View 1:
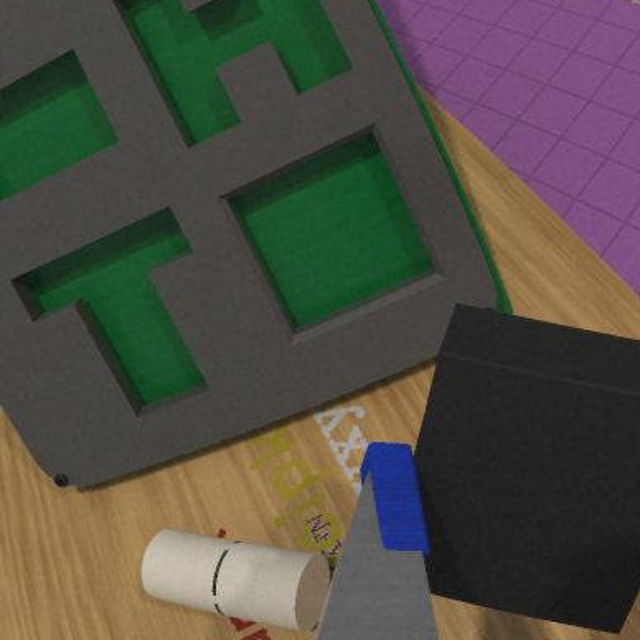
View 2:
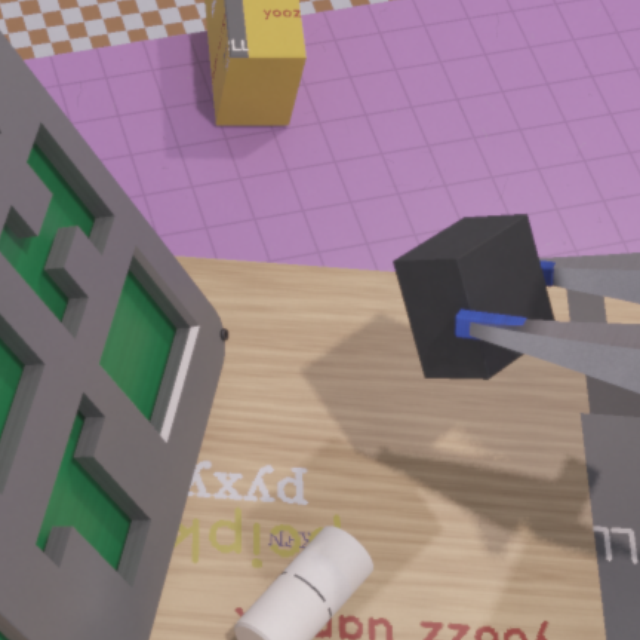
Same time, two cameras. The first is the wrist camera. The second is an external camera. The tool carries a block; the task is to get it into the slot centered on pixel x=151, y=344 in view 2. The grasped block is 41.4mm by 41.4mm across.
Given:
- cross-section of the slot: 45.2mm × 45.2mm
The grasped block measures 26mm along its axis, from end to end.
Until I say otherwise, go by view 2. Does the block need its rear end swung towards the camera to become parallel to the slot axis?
No

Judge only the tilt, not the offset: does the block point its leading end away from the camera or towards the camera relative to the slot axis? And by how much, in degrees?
Away, 15°

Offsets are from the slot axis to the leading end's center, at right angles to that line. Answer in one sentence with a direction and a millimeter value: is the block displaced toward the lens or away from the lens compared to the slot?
It is displaced 37.9 mm away from the lens.

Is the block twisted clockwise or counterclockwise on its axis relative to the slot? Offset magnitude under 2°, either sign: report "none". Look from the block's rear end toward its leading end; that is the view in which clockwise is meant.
Clockwise

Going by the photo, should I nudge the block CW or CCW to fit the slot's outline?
Nudge it 34° CCW.

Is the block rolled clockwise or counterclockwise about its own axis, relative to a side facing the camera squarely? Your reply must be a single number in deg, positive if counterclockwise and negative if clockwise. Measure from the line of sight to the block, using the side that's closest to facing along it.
+21

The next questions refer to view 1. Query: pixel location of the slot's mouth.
[332, 239]

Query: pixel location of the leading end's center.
[541, 434]

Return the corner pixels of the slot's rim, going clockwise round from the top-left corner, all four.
[225, 201], [372, 131], [437, 275], [294, 337]

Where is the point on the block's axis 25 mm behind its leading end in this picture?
[539, 502]

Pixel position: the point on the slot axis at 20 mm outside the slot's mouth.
[333, 260]

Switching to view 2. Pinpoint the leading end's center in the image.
[443, 296]

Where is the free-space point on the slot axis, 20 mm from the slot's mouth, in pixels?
[201, 340]

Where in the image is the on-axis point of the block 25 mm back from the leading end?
[506, 295]

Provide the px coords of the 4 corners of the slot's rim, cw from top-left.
[137, 252], [195, 327], [165, 435], [103, 362]

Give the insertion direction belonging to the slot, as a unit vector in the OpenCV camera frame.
[-0.81, 0.10, 0.58]

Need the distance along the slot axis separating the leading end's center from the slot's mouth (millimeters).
92.2 mm

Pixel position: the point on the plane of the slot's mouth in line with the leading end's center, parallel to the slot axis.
[203, 315]

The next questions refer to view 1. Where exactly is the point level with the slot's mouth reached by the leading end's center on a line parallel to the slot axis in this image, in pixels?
[463, 272]
